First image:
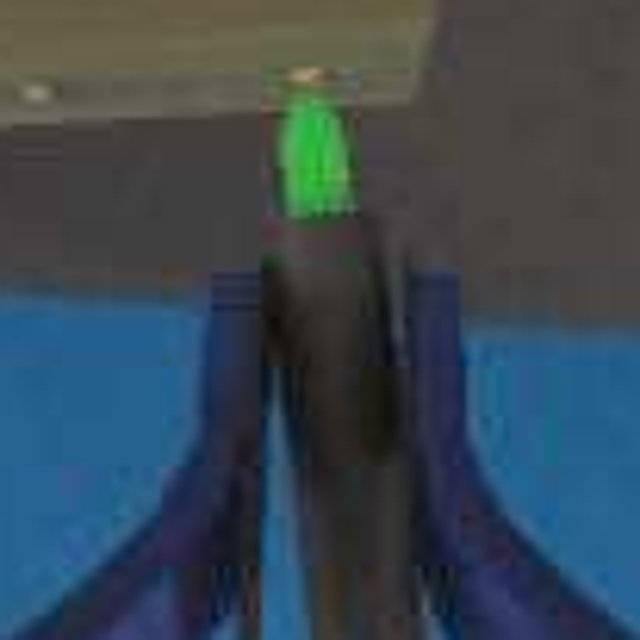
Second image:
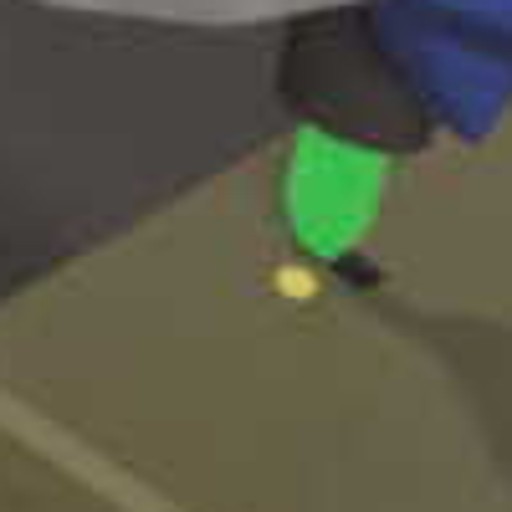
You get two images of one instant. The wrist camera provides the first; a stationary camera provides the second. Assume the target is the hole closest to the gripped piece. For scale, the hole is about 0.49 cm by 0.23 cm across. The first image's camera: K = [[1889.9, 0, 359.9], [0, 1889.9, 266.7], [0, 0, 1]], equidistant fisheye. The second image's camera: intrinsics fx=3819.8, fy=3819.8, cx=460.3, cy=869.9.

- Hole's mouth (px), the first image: (306, 78)
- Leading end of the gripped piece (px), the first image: (307, 97)
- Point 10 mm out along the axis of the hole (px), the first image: (313, 212)
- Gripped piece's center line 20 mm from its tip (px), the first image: (338, 370)
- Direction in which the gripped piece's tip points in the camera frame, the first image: [-0.11, -0.99, 0.02]
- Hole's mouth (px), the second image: (338, 258)
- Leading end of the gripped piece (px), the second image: (318, 250)
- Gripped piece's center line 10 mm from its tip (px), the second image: (360, 85)
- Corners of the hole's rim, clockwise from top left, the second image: (288, 241), (313, 226), (388, 275), (364, 290)
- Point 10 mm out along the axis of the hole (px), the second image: (393, 99)
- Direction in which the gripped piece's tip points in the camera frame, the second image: [-0.23, 0.71, 0.66]
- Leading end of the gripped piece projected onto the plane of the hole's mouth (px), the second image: (309, 275)
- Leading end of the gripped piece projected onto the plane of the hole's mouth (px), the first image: (306, 75)
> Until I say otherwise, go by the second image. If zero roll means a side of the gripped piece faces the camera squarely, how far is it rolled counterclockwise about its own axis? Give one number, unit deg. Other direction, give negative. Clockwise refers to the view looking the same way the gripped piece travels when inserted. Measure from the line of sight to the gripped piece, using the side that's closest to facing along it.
-30
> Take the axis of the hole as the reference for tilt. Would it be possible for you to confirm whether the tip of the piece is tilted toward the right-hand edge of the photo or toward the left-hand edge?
It is tilted toward the right-hand edge.
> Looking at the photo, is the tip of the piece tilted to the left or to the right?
To the right.
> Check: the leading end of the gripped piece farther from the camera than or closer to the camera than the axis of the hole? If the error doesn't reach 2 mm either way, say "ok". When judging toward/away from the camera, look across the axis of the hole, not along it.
Closer
